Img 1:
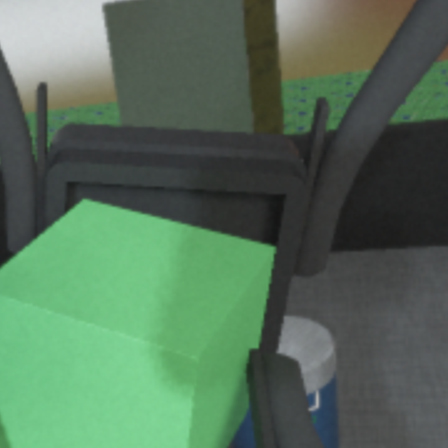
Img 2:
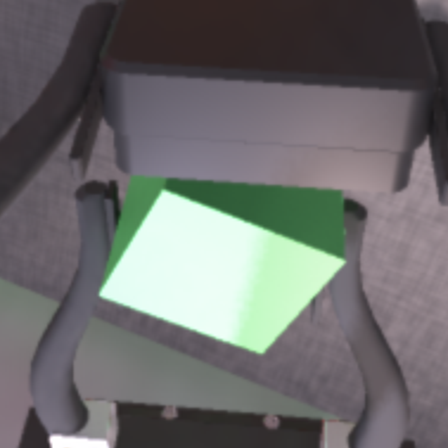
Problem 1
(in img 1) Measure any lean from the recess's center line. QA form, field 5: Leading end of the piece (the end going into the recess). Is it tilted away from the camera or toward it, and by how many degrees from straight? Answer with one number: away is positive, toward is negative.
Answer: -3°

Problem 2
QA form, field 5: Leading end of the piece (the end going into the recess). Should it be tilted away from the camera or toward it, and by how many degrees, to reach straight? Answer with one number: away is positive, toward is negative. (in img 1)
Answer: 3°

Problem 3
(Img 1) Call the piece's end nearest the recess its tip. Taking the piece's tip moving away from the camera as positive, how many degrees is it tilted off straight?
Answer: -3°

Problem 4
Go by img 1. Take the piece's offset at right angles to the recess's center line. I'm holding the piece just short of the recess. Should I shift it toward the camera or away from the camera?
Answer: I should shift it away from the camera.

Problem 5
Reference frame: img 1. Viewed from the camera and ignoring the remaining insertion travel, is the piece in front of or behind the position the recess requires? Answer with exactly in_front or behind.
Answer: in_front

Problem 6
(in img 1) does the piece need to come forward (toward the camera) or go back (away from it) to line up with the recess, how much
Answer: back, 2 mm

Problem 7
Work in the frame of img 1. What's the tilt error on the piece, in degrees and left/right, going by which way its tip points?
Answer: 24° right

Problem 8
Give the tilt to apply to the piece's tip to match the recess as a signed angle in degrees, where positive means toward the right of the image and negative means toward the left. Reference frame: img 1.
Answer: -24°
